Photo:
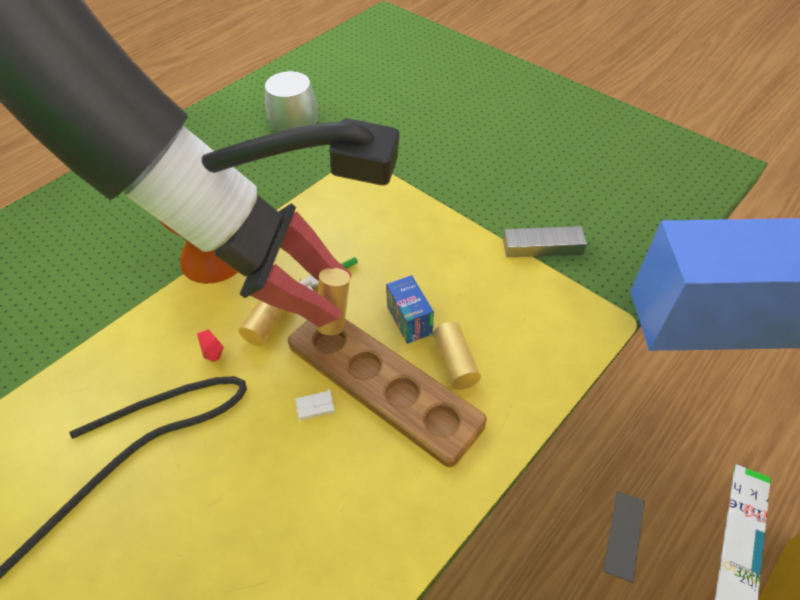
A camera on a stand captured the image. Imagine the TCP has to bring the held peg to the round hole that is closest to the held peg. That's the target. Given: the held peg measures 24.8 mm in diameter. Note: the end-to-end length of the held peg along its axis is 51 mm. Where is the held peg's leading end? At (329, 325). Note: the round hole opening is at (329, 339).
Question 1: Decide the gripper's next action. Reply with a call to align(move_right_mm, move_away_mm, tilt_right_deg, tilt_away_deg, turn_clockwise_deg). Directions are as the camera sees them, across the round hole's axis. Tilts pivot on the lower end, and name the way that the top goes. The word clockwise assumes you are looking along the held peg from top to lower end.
align(-2.4, -10.2, -12, -13, 0)
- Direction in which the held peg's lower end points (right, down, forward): [-0.14, 0.79, 0.59]
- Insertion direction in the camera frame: [0.02, 0.62, 0.79]
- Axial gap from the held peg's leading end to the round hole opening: 5 mm
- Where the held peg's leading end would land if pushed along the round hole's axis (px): (330, 329)
